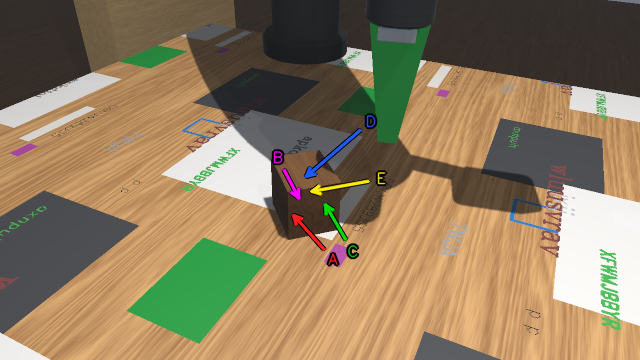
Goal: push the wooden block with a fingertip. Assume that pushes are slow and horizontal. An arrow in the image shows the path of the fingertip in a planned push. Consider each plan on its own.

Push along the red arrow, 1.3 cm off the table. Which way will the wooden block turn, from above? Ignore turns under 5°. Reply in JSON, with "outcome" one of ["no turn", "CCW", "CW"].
{"outcome": "CW"}

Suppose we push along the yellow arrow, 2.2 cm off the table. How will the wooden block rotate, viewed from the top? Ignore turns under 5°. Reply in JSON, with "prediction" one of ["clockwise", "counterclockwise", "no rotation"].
{"prediction": "clockwise"}
